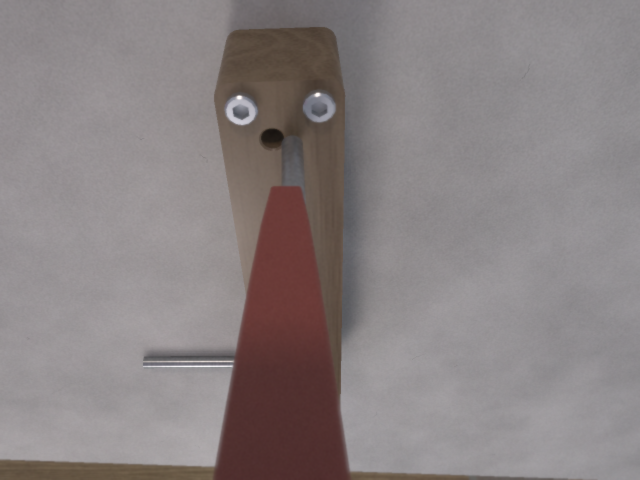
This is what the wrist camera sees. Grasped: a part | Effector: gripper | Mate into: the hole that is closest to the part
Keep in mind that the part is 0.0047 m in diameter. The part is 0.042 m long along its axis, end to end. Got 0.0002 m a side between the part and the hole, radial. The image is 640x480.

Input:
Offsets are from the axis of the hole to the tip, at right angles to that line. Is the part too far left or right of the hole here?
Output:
right
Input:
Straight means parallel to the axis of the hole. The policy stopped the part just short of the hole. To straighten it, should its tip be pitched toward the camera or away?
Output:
Its tip should be pitched away from the camera.
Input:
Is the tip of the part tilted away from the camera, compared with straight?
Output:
No
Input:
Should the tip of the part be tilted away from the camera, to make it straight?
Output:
Yes
